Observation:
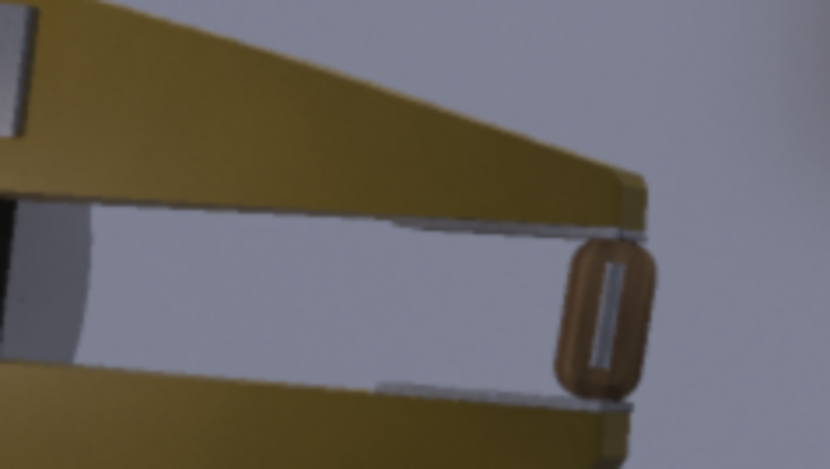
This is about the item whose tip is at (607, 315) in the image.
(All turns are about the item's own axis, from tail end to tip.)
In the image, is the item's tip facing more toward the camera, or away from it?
Toward

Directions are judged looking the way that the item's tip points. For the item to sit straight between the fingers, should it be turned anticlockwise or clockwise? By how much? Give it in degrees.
5 degrees clockwise

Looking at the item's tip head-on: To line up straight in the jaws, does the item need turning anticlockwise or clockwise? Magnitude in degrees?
5 degrees anticlockwise
